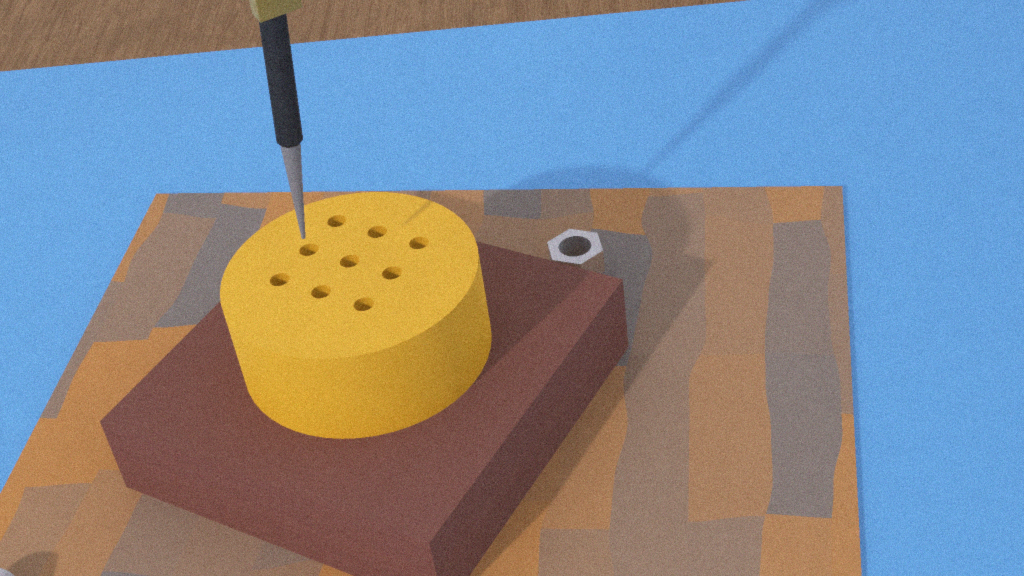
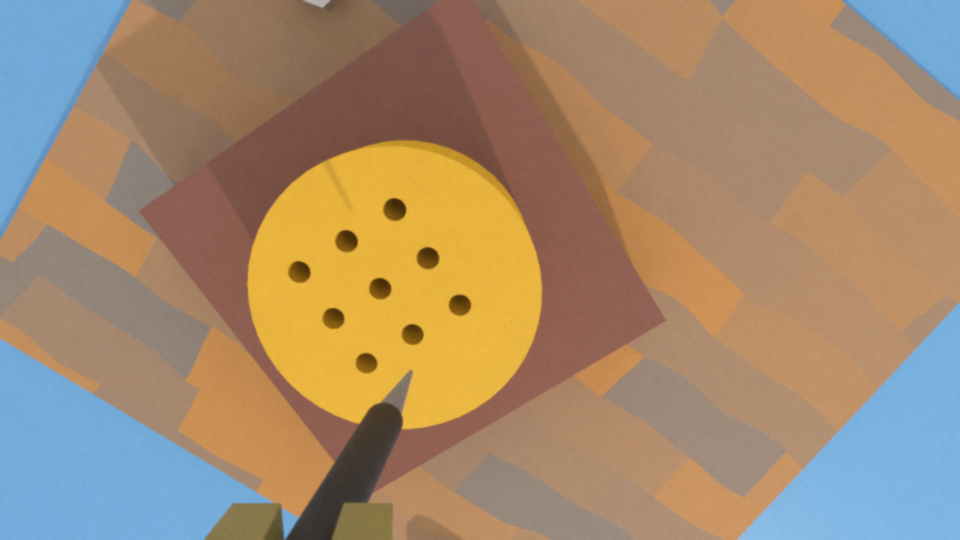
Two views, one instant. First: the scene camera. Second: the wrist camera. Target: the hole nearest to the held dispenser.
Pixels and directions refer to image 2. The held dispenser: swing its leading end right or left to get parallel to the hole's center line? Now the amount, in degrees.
5° left
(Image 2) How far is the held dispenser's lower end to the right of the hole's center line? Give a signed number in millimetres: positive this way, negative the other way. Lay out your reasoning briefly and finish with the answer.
Leading end at (410, 372), hole at (412, 334)
Gap along the axis ≈ 23.4 mm
Pushed straight in, it lands at (419, 339)
Its miss has a component of 7.9 px right
Scale that way ≈ 3.49 px/mm
Offset = 7.9 / 3.49 = 2.3 mm
So: 2.3
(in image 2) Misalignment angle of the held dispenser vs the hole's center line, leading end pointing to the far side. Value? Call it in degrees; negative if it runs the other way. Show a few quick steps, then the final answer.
If it were straight, the held dispenser would be seen about 24° from end-on
It's seen about 19° from end-on
Its back end leans 24 - 19 = 5° to the near side, so its leading end points to the far side
So: 5
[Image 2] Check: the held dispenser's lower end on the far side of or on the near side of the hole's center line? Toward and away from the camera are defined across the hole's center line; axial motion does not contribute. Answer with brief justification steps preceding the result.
Image 2: leading end at (410, 372), hole at (412, 334)
Image 1: leading end at (303, 237), hole at (321, 291)
Let g be the gap along the axis, d the offset away from image 2's camera, and s the offset to the right in image 2
s ≈ 2.3 mm
In image 2 it looks 9.1 mm out along the axis: 0.35 g + 0.94 d - 0.02 s = 9.1
In image 1 it looks 17.0 mm out along the axis: 0.79 g + 0.03 d - 0.62 s = 17.0
Solving: g = 23.3 mm, d = 1.1 mm
So: Far side
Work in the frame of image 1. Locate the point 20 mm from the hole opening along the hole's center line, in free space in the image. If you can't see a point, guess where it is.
(308, 241)
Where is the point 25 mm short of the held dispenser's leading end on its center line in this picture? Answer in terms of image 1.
(293, 165)
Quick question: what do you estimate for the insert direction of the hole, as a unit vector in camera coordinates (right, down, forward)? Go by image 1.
[0.11, 0.76, 0.64]
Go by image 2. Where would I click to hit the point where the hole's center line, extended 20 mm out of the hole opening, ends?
(404, 361)
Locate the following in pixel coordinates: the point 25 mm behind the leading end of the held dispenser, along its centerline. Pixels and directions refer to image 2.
(392, 406)
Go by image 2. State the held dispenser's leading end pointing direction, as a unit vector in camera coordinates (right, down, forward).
[0.05, -0.13, 0.99]
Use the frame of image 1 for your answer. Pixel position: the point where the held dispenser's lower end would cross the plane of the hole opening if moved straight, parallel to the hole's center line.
(318, 296)
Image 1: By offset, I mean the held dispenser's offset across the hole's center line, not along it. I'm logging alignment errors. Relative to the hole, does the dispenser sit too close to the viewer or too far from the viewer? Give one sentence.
It sits too close to the viewer.
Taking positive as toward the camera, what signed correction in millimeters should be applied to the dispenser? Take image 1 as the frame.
-2.2 mm
